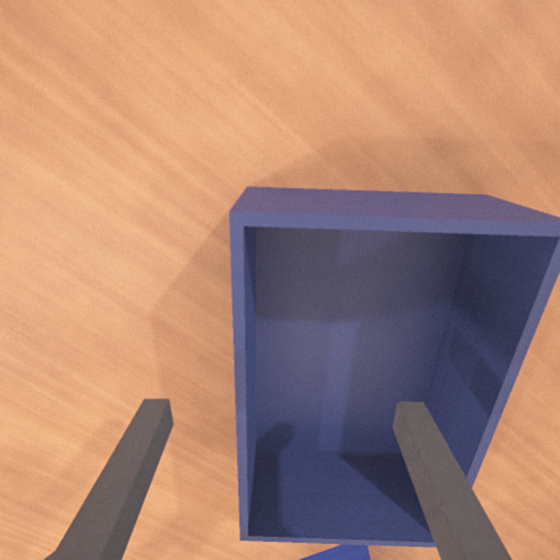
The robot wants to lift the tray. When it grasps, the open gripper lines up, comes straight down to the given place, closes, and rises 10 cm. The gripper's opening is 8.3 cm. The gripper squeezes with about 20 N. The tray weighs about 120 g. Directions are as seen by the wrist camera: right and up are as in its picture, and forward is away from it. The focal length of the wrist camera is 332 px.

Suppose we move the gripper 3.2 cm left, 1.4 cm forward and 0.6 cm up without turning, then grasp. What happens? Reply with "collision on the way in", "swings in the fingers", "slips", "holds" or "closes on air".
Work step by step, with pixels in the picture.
Open fingertips: (104, 384) and (304, 387)
Their height above the table: 3.3 cm
Way in: clear.
The fingers overlap it by 1.4 cm from their tips.
Width at the pads: 0.3 cm
Once gripped, the pads press on it head-on.
Weight: about 120 g
Center of mass: (351, 369), 4.8 cm horizontally from the middle of where it's gripped
The pads can hold that.
Answer: holds
